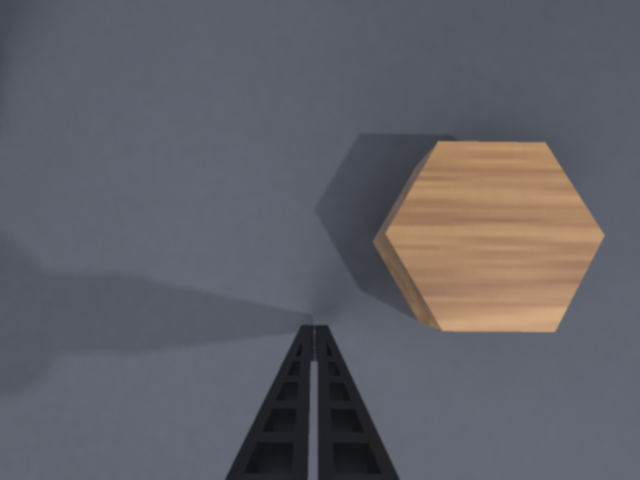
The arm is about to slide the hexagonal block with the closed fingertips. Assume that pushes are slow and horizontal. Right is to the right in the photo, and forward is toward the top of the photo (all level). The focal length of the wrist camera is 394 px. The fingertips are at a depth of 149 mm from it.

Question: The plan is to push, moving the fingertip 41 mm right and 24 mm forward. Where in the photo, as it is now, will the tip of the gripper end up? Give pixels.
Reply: (420, 267)

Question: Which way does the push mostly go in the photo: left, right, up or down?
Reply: right

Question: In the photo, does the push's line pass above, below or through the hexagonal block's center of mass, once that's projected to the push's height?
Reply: Through it

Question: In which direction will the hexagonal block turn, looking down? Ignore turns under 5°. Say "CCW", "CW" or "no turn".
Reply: no turn
